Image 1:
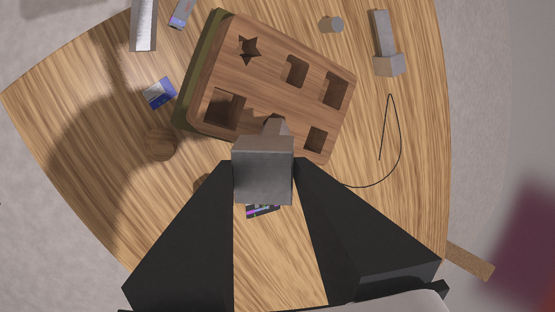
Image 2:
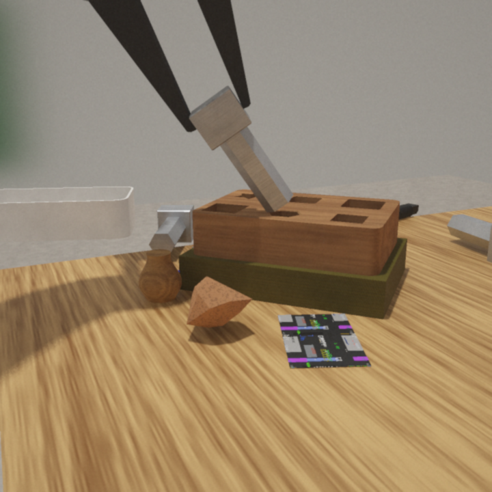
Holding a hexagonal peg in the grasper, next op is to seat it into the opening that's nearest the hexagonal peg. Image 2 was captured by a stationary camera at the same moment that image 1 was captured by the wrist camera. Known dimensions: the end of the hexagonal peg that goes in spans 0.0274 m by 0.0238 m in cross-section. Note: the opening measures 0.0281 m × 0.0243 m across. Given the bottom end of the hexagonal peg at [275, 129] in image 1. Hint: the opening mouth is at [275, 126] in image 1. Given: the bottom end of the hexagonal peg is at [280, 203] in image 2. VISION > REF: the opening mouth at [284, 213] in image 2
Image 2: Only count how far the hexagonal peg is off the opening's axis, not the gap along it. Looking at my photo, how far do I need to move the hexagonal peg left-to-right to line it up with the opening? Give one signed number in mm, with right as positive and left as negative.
+4.2 mm
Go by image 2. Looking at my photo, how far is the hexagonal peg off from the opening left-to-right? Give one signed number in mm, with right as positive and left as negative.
-4.2 mm
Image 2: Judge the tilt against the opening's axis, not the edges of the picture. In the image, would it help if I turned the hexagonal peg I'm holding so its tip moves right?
No
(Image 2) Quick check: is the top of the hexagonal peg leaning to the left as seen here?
Yes.
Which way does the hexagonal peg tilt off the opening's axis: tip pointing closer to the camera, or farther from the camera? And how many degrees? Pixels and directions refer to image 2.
farther, 7°
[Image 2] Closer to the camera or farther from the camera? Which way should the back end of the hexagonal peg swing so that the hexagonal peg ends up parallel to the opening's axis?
farther
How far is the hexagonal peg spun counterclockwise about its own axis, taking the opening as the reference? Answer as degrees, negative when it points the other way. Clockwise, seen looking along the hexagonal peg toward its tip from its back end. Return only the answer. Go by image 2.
24
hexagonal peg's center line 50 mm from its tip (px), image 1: [270, 148]
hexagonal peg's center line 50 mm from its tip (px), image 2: [247, 156]
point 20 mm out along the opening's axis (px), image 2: [285, 190]
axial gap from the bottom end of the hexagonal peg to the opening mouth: 8.7 mm
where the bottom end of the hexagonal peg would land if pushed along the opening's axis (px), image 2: [279, 213]
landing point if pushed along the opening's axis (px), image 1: [271, 128]
